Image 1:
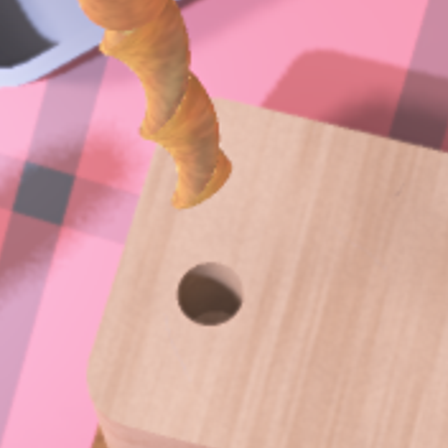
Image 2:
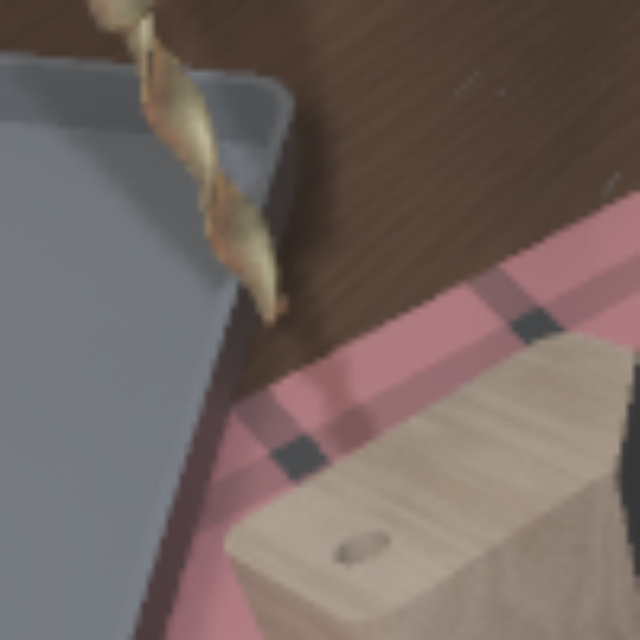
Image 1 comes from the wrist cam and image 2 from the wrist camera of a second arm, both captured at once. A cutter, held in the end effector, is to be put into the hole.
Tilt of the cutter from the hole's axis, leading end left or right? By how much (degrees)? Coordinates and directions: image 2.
5° right
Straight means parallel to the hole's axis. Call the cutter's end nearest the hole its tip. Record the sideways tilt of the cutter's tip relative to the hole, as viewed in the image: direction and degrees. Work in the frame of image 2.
Right, 5°
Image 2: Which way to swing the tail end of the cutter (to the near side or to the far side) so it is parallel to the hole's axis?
far side
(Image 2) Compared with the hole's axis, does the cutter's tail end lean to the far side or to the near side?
near side
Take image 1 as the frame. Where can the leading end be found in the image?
[201, 184]
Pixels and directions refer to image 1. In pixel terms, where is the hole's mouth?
[210, 294]
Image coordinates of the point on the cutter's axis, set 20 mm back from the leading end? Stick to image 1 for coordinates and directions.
[171, 108]
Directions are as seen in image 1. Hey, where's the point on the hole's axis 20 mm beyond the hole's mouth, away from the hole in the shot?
[204, 238]
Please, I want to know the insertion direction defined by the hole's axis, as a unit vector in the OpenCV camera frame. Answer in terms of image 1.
[-0.05, 0.39, 0.92]
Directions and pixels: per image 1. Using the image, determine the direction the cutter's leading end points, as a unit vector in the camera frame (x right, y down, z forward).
[0.06, 0.38, 0.92]
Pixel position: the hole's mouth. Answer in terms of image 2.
[362, 547]
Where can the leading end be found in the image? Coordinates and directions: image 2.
[273, 307]
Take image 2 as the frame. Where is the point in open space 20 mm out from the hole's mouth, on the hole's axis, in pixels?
[314, 424]
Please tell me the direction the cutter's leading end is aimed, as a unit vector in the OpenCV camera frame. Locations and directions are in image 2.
[0.38, 0.79, 0.48]
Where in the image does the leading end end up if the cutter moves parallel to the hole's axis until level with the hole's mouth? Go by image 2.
[366, 546]
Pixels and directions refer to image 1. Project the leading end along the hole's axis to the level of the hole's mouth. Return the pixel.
[213, 297]
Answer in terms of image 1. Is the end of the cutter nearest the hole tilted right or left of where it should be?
right
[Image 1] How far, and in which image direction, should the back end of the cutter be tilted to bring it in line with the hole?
6° to the right
